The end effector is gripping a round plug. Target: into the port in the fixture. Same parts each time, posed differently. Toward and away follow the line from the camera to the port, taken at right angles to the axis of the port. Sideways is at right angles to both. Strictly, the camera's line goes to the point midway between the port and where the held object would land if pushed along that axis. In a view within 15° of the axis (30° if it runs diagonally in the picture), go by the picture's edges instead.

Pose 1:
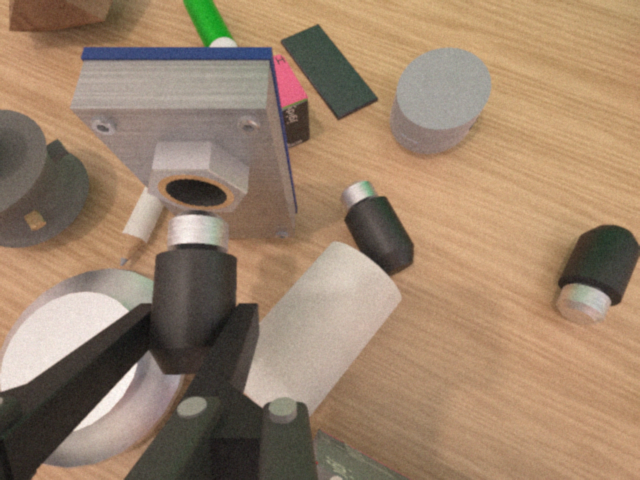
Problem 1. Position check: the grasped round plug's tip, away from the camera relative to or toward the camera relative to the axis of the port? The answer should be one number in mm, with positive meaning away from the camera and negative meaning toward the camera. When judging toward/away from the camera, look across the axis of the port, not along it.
3.8

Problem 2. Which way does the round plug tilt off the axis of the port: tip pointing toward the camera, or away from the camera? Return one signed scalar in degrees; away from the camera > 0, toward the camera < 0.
-4
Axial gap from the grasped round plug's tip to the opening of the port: 6.2 mm

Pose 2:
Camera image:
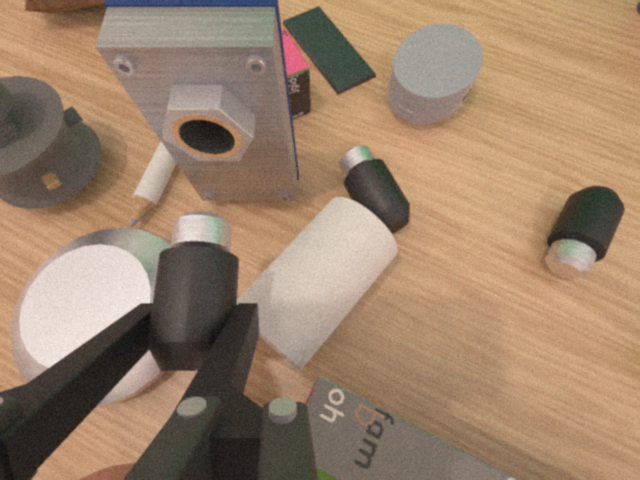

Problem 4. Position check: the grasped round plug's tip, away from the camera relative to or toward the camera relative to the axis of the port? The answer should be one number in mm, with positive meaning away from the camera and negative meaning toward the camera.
5.3
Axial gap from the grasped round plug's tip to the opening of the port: 28.2 mm
